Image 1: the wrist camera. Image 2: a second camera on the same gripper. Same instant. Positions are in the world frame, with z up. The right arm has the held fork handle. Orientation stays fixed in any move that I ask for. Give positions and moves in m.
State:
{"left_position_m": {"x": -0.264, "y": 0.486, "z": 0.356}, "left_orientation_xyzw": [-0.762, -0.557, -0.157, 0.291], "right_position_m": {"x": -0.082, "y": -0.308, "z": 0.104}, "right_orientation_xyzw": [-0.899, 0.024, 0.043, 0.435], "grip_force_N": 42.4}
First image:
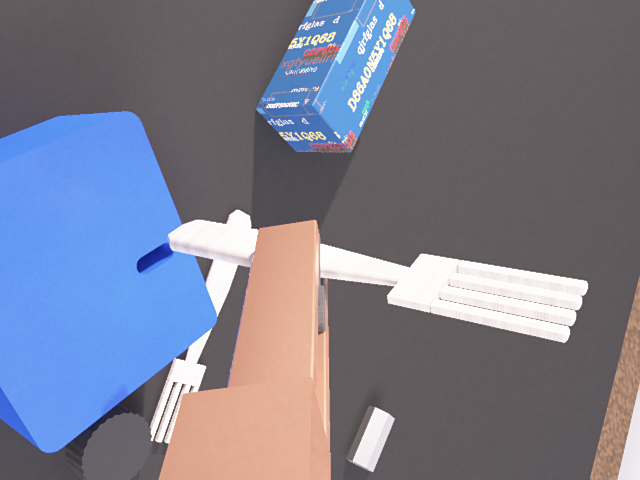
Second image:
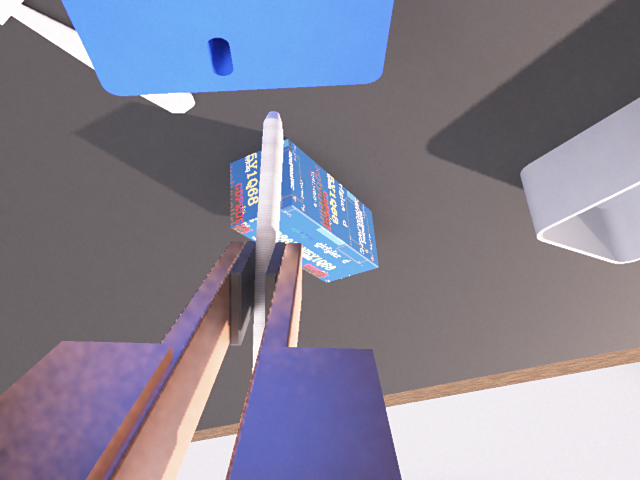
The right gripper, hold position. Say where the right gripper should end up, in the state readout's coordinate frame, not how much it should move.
{"x": -0.082, "y": -0.308, "z": 0.104}
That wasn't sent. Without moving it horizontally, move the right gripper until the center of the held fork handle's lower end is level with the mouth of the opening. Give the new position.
{"x": -0.082, "y": -0.308, "z": 0.077}
